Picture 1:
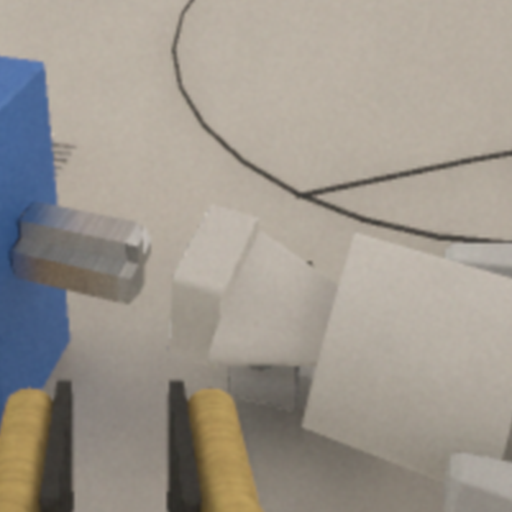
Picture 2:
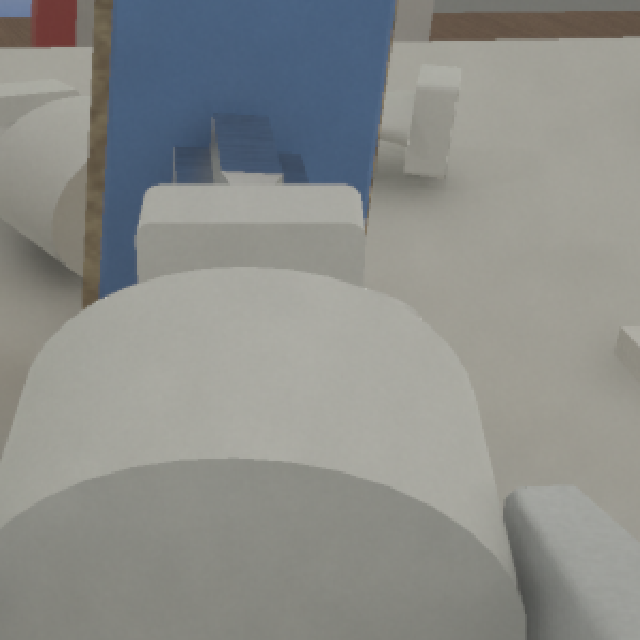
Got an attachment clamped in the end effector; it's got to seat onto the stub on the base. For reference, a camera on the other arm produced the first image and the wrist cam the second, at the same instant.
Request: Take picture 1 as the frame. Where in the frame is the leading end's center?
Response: (190,276)
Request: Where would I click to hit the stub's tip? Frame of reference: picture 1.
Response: (141,265)
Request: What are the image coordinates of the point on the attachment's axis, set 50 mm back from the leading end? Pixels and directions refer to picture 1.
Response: (433,359)
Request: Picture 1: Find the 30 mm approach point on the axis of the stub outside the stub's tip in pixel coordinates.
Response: (277,296)
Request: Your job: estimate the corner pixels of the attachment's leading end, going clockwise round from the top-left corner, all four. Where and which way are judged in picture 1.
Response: (212,200), (205,276), (167,354), (170,277)
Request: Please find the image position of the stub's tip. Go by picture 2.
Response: (246,246)
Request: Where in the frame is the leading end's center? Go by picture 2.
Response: (251,281)
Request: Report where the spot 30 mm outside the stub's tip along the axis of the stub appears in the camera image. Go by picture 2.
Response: (263,351)
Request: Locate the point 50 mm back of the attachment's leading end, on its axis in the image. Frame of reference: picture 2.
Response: (239,545)
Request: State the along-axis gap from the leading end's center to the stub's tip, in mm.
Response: 11.2 mm
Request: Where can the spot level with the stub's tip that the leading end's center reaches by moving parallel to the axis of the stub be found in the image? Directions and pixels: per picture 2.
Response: (245,246)
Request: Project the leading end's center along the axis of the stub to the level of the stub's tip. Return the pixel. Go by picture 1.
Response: (141,265)
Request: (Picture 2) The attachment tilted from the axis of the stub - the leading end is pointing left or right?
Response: right
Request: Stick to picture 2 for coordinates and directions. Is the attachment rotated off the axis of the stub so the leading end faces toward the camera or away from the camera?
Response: toward
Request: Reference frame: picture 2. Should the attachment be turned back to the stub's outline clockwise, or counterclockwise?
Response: clockwise
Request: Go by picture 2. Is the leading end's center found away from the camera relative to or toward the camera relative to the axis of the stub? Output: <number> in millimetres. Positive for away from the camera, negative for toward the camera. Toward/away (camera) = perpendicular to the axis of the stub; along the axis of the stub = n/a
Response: 0.0
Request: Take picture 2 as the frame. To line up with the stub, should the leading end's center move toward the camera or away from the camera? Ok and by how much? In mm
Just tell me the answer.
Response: 0.0 mm
